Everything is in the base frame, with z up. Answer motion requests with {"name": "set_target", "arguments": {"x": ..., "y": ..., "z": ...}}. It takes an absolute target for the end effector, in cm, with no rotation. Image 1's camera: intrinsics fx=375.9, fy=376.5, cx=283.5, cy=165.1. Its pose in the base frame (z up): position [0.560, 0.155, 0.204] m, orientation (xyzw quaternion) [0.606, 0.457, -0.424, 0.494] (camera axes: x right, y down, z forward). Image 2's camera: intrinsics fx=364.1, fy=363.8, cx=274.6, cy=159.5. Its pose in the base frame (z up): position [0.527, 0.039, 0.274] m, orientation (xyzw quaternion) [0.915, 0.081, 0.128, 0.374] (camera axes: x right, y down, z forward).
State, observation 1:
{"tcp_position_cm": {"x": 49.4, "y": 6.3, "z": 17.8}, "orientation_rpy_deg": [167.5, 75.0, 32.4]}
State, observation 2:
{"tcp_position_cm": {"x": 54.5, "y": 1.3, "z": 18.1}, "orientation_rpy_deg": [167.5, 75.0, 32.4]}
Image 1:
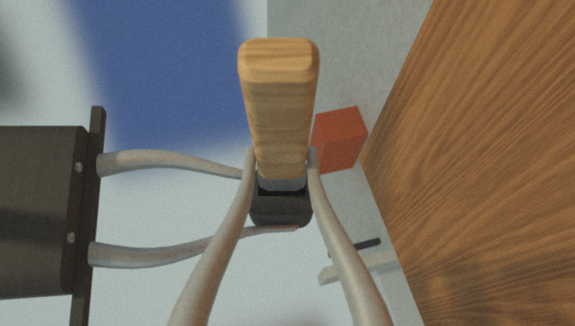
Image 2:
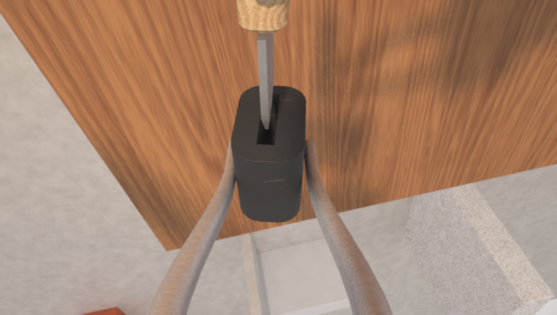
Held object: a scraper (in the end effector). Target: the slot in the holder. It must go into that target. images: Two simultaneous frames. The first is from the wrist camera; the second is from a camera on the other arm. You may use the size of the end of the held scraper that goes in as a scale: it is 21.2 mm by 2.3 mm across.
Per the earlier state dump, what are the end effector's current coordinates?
{"x": 54.5, "y": 1.3, "z": 18.1}
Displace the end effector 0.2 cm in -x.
{"name": "set_target", "arguments": {"x": 54.3, "y": 1.3, "z": 18.1}}
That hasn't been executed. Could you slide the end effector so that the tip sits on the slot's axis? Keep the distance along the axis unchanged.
{"name": "set_target", "arguments": {"x": 54.5, "y": 1.3, "z": 18.1}}
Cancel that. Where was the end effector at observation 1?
{"x": 49.4, "y": 6.3, "z": 17.8}
